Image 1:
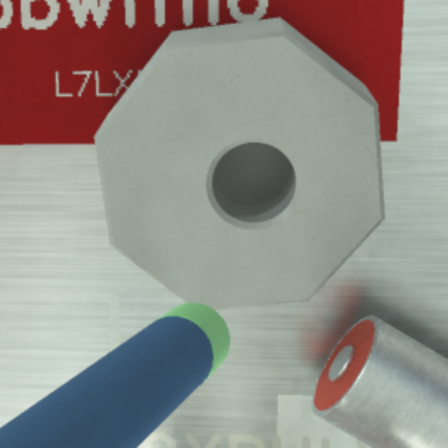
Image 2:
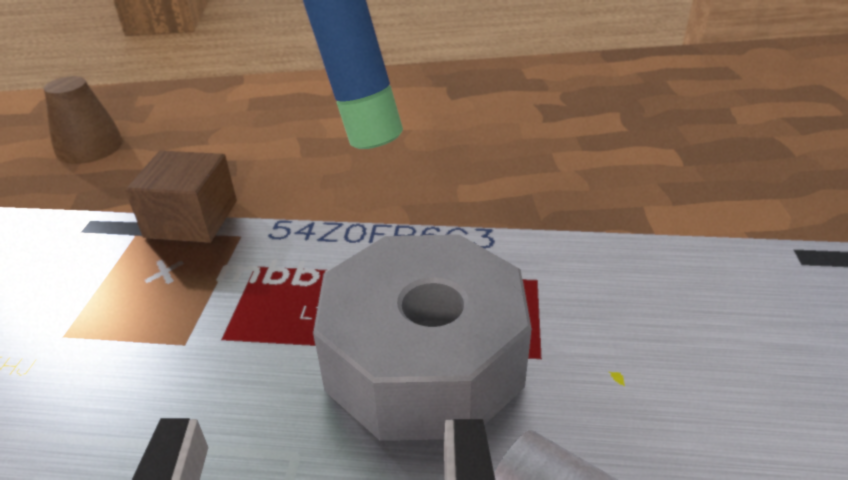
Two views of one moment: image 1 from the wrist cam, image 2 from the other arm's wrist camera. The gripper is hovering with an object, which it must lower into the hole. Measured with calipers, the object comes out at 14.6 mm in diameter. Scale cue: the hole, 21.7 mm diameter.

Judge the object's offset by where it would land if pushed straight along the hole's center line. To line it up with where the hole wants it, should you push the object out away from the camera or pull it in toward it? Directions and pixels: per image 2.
Push out

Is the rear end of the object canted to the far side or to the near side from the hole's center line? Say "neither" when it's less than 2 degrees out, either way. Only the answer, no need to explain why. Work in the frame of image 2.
Far side

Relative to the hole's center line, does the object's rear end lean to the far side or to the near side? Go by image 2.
Far side

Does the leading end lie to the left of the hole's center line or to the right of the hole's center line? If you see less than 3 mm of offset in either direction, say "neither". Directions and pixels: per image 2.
Left

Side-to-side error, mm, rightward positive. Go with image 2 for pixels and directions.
-14.0 mm
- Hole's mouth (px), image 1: (253, 184)
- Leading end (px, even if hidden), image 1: (196, 337)
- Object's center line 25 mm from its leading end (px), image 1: (156, 370)
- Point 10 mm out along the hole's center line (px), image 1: (254, 194)
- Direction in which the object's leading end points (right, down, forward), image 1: [0.38, -0.15, 0.91]
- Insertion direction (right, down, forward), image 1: [0.14, -0.31, 0.94]
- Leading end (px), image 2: (377, 139)
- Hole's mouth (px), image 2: (432, 301)
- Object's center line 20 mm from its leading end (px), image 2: (354, 65)
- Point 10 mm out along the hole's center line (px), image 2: (432, 279)
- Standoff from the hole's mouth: 70.6 mm
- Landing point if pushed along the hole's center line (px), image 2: (392, 325)
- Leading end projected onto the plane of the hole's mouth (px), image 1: (206, 230)

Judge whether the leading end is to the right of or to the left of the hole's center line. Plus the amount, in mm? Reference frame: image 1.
11.9 mm left

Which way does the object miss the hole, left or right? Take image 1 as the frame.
left
